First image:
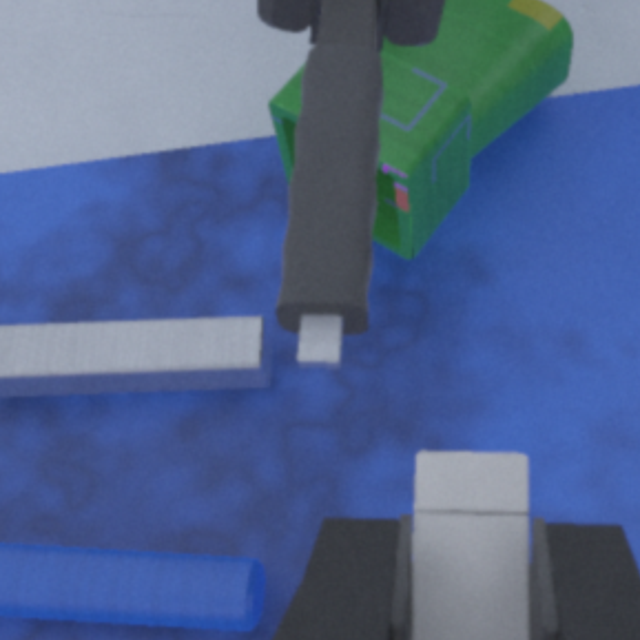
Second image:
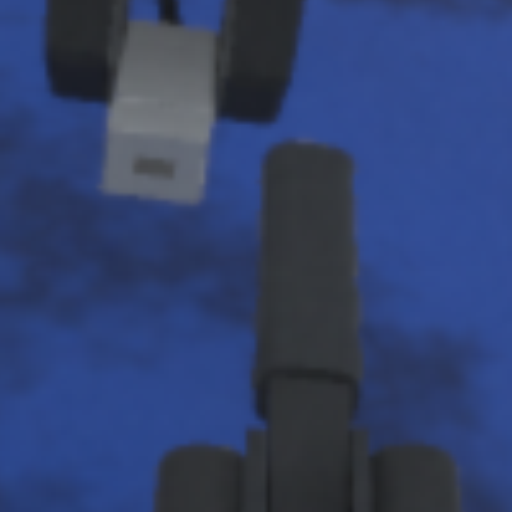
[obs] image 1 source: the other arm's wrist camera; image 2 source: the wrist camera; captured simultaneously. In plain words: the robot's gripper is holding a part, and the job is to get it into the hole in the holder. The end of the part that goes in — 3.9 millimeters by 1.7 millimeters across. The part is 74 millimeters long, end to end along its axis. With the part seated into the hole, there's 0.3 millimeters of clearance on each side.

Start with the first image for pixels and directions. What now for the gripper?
Move the part 15.6 mm to the right and 8.6 mm away from the viewer. Then push it straight in.
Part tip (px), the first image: (318, 364)
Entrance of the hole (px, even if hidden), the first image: (471, 464)
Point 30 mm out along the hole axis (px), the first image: (474, 213)
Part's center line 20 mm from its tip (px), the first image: (334, 191)
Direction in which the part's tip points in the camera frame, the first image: [-0.02, 0.88, -0.48]
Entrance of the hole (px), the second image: (154, 167)
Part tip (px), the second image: (307, 147)
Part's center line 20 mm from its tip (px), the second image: (307, 270)
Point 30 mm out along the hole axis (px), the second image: (127, 352)
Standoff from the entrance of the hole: 6.7 mm
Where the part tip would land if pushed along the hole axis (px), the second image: (307, 112)
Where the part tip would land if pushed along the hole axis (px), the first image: (312, 429)
